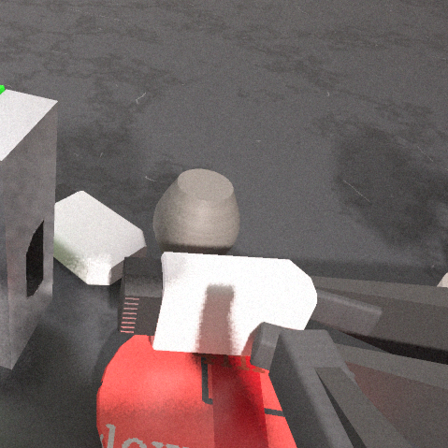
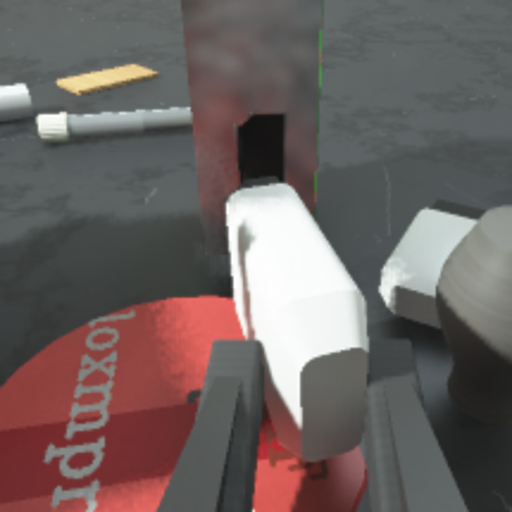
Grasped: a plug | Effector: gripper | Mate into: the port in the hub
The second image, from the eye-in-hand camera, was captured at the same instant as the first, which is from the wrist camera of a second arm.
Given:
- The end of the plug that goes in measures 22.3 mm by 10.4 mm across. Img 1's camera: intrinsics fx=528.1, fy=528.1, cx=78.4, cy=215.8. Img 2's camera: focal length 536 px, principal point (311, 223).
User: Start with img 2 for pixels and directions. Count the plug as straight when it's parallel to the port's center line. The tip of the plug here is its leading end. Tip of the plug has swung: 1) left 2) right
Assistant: 1
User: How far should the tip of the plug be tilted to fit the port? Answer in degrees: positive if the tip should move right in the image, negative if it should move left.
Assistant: +18°
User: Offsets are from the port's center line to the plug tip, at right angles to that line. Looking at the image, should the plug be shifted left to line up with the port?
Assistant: Yes
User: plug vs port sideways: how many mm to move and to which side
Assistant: 1.0 mm, left
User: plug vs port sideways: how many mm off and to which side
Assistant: 1.0 mm, right
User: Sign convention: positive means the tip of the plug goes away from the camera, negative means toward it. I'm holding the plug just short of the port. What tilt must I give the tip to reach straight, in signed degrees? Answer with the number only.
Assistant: -4
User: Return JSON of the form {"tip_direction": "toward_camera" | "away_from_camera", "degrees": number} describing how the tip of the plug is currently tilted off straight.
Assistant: {"tip_direction": "away_from_camera", "degrees": 4}
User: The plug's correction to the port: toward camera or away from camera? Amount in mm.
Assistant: Toward camera, 3.6 mm.
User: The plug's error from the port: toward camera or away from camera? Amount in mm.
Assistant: Away from camera, 3.6 mm.
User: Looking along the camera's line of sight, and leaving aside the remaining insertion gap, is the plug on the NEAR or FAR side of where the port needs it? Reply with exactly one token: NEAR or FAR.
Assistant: FAR
